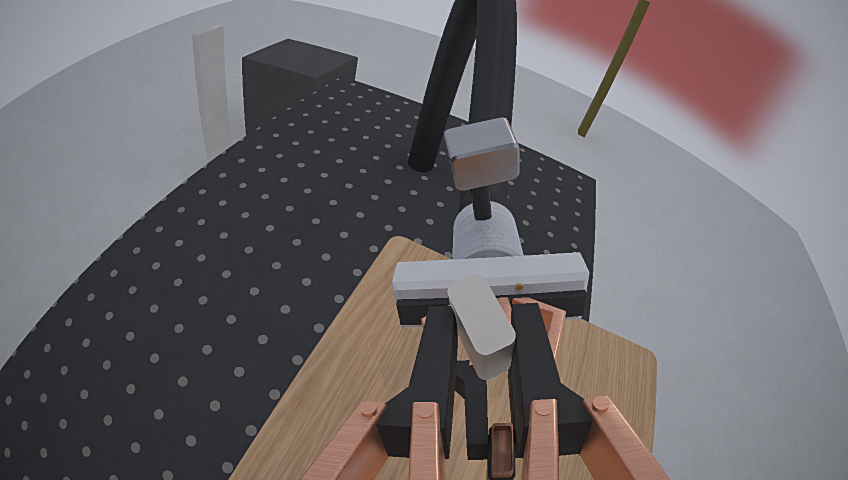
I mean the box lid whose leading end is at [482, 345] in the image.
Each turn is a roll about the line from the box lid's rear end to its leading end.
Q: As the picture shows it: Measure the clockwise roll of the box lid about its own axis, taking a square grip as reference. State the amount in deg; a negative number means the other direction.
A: -25
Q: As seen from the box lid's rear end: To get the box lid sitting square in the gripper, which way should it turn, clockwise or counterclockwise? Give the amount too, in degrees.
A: Clockwise, 25°
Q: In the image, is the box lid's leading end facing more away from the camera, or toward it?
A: Away
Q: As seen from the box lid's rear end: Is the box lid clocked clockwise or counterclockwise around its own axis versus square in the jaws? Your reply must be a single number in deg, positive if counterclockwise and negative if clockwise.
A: 25
